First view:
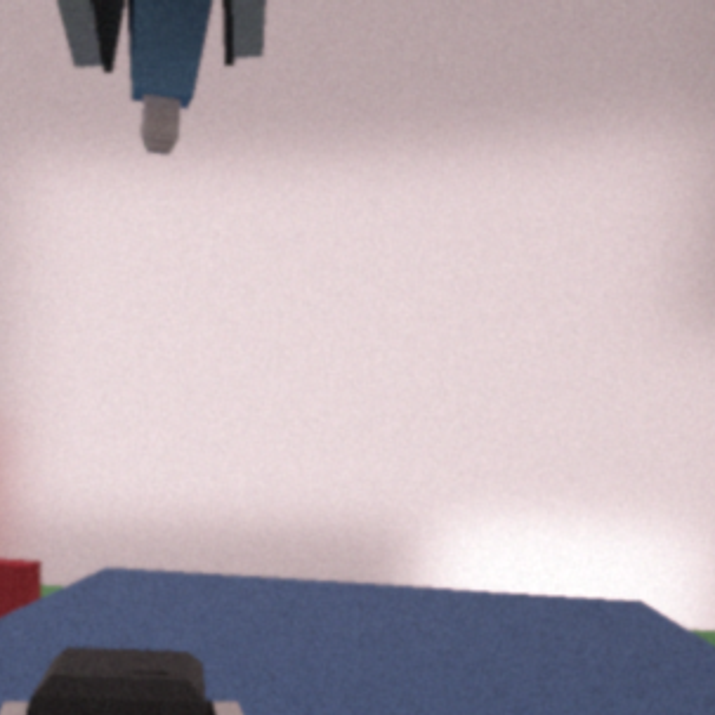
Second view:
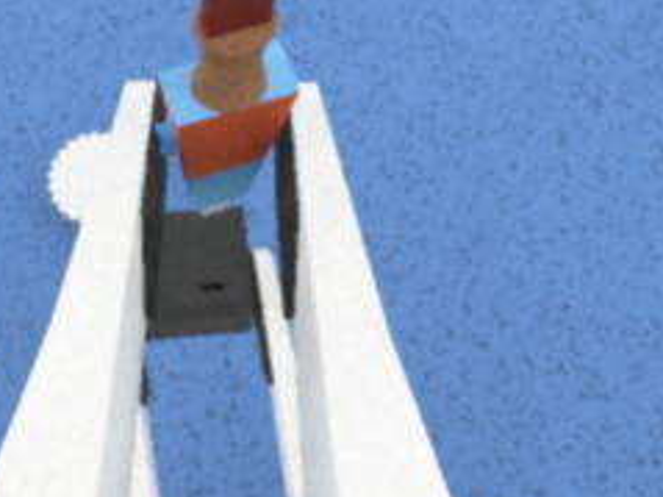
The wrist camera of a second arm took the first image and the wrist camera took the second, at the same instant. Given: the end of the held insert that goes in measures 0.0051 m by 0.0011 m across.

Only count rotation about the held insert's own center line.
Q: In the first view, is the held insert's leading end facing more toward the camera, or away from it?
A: Toward
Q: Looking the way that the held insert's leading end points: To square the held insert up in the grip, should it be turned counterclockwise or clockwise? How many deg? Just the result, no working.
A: Clockwise, 20°
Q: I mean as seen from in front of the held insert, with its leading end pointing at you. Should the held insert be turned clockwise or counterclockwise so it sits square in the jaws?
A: Counterclockwise
